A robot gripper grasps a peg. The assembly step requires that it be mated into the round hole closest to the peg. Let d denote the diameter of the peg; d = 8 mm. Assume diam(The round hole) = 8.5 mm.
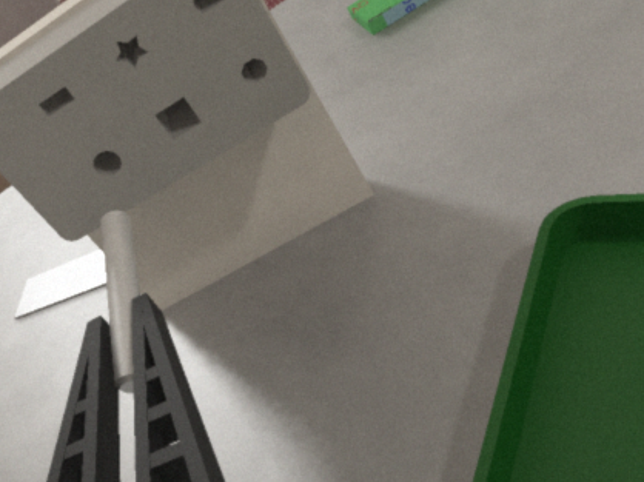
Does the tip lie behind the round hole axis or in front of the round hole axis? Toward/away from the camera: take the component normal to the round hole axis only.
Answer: Behind
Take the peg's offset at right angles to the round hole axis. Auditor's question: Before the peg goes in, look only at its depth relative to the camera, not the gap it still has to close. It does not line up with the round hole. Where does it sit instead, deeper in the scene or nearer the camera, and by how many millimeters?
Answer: Deeper in the scene, 2 mm
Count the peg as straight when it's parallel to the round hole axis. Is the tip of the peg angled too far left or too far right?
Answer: Too far left
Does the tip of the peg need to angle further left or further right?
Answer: Further right
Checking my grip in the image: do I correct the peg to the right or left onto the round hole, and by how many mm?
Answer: Left, 1 mm
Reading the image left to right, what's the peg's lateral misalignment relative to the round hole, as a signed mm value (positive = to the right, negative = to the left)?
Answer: +1 mm
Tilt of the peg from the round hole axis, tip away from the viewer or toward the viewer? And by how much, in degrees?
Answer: 15 degrees toward
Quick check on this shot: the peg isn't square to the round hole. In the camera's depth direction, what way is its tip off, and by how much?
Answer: Toward the camera, 15°
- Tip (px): (115, 217)
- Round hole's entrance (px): (107, 163)
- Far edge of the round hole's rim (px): (108, 175)
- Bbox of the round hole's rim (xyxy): [93, 151, 121, 175]
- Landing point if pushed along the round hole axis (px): (112, 168)
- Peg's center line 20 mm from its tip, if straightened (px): (118, 263)
